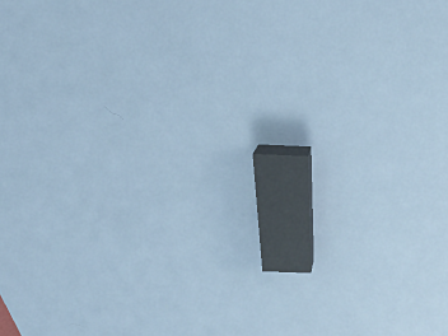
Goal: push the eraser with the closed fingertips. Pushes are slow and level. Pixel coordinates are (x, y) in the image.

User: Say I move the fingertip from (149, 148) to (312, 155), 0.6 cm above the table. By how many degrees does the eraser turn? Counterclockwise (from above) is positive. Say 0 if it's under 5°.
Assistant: -42

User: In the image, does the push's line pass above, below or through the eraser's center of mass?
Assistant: Above it

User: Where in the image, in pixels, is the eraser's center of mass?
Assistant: (285, 211)

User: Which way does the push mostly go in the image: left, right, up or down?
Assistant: right
